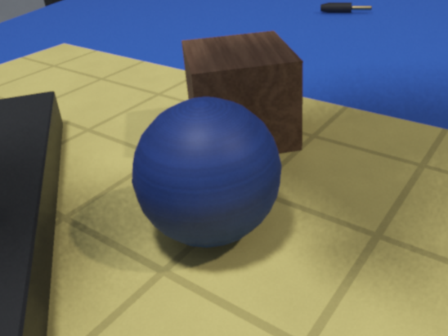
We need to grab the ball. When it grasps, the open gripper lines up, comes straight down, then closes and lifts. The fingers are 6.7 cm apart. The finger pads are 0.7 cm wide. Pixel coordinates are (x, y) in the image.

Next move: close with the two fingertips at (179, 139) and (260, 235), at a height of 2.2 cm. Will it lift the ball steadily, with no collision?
Yes
